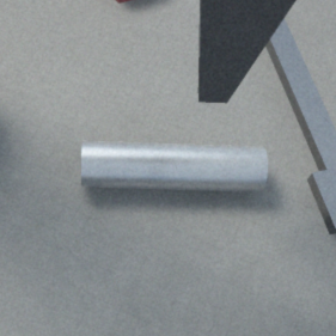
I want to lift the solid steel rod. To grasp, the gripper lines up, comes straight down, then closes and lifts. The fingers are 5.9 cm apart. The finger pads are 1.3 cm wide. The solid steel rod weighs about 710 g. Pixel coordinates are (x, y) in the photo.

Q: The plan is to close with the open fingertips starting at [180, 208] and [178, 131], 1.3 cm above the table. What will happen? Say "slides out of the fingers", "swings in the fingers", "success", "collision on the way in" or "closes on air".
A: success
